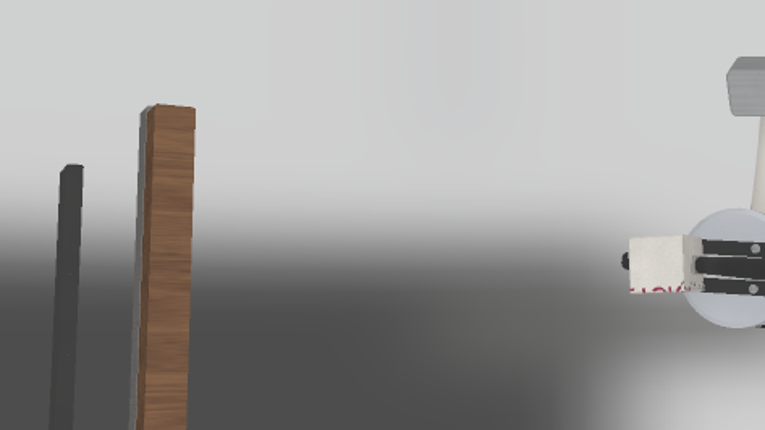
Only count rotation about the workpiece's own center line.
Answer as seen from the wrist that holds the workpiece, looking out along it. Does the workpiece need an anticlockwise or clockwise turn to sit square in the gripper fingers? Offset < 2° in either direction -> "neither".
Anticlockwise
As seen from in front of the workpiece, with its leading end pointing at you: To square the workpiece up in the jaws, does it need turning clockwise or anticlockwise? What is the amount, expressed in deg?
Clockwise, 6°
